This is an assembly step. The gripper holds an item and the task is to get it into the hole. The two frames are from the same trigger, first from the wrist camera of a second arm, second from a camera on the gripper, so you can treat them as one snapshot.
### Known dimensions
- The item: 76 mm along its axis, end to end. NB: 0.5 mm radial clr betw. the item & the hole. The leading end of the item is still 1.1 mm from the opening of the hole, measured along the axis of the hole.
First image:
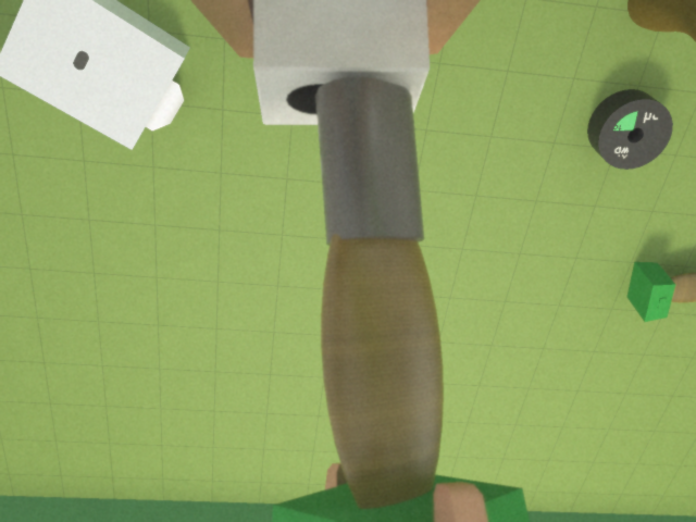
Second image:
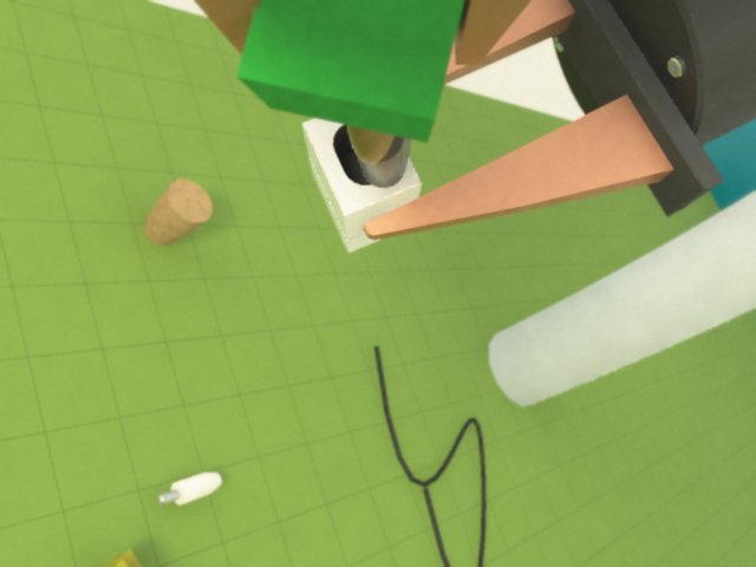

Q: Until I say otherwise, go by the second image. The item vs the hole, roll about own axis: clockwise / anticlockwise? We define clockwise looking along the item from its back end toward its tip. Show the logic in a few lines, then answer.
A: Across its tip, its midline runs from [365, 151] to [407, 160]
Matched to the hole, that would run from [367, 164] to [405, 147]
So it's rolled about 38° clockwise
Answer: clockwise

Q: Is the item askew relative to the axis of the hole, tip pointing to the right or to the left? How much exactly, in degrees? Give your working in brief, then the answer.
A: Tip at [386, 156]
50 mm back along its center line: [372, 74]
If it were straight, that would be at [393, 47]
The difference has a component of 20.2 px to the left
At about 5.78 px/mm, that's 20.2 / 5.78 = 3.5 mm
Its back end leans asin(3.5 / 50) = 4° that way, so its tip points to the right
Answer: 4° right

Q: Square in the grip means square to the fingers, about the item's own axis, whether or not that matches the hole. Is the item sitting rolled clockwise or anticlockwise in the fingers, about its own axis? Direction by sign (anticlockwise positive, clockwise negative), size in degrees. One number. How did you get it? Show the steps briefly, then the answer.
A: Across its tip, its midline runs from [365, 151] to [407, 160]
Square in the fingers, that would run from [365, 156] to [407, 155]
So it's rolled about 15° clockwise
Answer: -15

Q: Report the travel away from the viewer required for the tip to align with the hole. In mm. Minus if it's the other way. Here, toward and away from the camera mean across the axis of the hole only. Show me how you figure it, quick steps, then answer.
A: The second image: tip at [386, 156], hole at [361, 152]
The first image: tip at [364, 92], hole at [339, 100]
Let g be the gap along the axis, d the offset away from the second image's camera, and s the offset to the right in the second image
s ≈ 6.1 mm
In the second image it looks -0.9 mm out along the axis: 0.38 g + 0.93 d - 0.04 s = -0.9
In the first image it looks -1.1 mm out along the axis: 0.9 g - 0.2 d - 0.38 s = -1.1
Solving: g = 1.1 mm, d = -1.2 mm
Answer: 1.2

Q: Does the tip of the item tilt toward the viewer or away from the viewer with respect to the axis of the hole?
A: away

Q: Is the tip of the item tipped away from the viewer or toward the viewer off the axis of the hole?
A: away
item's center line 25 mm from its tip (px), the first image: [377, 252]
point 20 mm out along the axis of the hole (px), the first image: [341, 219]
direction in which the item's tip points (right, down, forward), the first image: [-0.08, -0.99, 0.10]
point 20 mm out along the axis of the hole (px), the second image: [360, 117]
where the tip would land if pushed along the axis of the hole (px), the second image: [386, 157]
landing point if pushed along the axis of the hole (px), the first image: [364, 86]

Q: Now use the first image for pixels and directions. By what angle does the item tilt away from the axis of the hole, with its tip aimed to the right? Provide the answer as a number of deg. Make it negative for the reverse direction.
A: -3

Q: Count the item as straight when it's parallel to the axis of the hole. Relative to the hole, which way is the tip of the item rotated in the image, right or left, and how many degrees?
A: Left, 3 degrees
